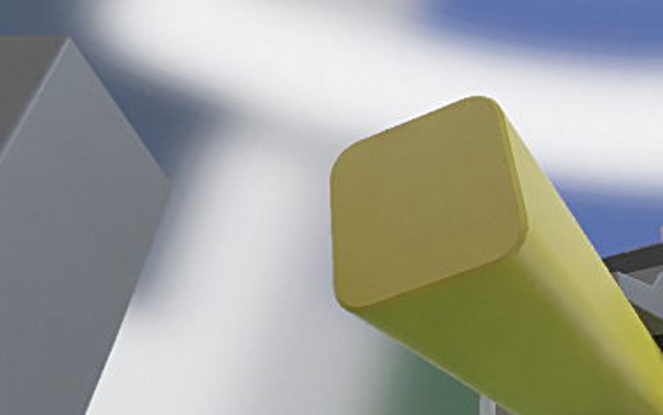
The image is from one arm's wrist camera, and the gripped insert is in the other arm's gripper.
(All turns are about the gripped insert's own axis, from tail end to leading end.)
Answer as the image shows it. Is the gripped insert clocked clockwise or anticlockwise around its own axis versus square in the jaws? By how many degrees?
14 degrees anticlockwise
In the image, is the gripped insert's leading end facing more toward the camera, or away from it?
toward
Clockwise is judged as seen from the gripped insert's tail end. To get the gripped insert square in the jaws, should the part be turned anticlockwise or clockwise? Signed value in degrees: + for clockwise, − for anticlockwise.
-14
